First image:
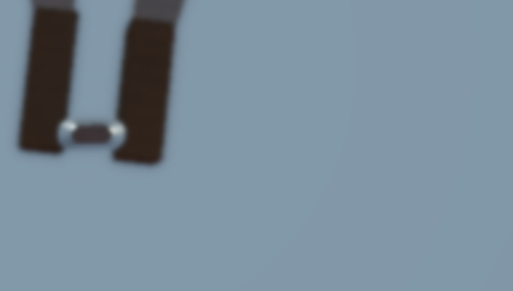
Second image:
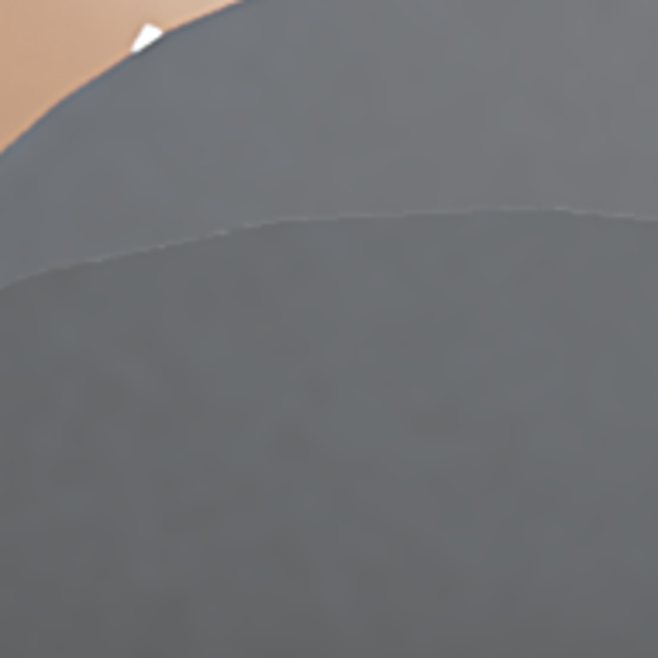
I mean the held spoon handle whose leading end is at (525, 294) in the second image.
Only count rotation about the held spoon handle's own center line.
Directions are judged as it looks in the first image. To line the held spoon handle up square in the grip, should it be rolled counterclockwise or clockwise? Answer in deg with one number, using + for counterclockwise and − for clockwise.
-8
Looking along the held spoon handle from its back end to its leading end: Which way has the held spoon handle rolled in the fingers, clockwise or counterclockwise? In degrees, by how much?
8 deg clockwise
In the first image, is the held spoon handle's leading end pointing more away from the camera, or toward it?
toward
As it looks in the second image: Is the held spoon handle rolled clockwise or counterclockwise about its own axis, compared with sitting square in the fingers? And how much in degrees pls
8 deg clockwise
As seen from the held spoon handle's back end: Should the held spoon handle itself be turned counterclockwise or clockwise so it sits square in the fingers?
counterclockwise
